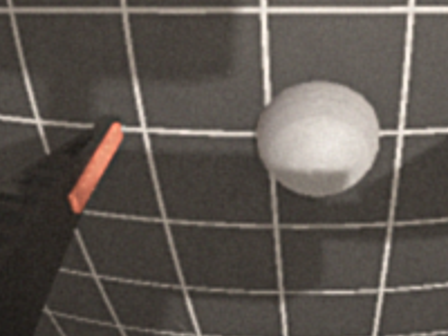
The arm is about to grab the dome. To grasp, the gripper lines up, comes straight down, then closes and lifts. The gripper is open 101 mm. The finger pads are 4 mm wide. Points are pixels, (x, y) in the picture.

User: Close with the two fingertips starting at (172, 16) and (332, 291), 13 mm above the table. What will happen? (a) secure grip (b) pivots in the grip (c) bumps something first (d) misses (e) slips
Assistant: d
